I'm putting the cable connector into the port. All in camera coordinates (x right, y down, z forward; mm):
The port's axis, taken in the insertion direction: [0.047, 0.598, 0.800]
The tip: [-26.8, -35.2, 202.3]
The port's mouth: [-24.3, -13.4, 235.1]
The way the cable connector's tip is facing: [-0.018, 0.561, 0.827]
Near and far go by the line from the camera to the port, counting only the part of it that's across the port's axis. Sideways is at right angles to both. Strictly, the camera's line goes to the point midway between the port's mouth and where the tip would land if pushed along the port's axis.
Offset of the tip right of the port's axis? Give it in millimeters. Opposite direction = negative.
-1.1
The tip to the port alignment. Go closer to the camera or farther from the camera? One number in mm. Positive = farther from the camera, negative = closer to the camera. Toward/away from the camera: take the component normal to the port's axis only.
+2.0
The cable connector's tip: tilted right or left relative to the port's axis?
left
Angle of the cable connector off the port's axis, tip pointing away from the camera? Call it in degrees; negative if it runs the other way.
+3
